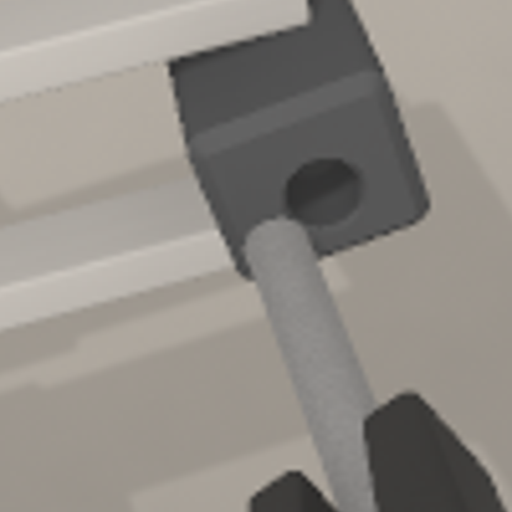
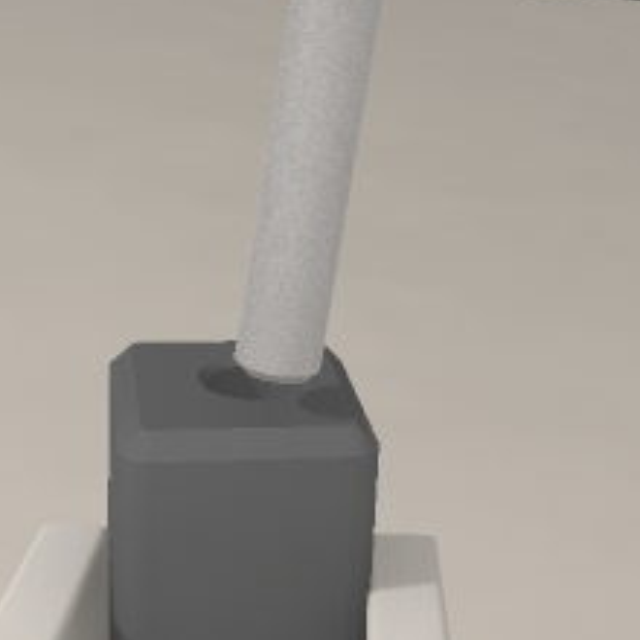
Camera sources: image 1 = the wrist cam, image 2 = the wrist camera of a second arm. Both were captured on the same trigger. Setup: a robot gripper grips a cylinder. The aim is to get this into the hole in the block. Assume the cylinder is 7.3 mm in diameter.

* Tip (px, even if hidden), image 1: [273, 239]
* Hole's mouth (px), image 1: [324, 196]
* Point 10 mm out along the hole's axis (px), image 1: [341, 243]
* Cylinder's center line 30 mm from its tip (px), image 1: [345, 424]
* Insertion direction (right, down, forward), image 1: [-0.12, -0.55, 0.83]
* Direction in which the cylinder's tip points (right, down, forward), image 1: [-0.21, -0.62, 0.76]
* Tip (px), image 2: [275, 372]
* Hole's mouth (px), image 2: [254, 377]
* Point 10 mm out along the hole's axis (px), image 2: [258, 270]
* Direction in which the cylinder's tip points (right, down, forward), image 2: [-0.16, 0.96, 0.21]
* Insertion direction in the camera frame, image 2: [-0.05, 0.96, 0.28]
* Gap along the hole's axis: 3.3 mm
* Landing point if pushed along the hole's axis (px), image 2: [274, 408]
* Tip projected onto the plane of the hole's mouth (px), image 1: [269, 223]
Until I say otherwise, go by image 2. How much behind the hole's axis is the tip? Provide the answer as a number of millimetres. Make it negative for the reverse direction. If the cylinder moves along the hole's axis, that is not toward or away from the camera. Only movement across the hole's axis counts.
-6.9
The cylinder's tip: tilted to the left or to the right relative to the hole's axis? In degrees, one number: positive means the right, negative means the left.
-7
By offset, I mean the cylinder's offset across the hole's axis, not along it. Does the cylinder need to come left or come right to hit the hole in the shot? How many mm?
Left, 1.8 mm
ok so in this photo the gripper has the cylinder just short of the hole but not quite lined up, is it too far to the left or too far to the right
too far to the right
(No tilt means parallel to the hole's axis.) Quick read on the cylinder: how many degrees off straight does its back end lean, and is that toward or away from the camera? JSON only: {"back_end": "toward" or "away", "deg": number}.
{"back_end": "away", "deg": 4}
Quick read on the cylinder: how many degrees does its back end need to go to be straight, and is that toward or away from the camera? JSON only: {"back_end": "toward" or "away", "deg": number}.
{"back_end": "toward", "deg": 4}
